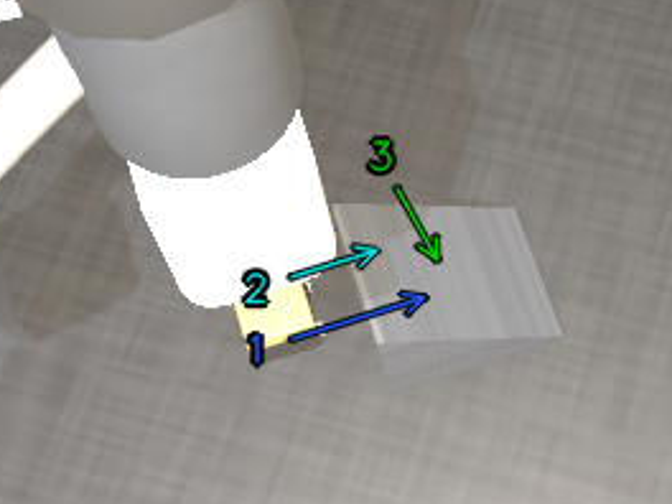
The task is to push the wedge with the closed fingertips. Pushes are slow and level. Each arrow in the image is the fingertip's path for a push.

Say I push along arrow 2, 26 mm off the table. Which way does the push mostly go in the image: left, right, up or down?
right

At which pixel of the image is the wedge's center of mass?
[426, 290]

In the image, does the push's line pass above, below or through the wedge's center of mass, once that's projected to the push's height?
Above it

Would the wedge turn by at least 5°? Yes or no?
Yes
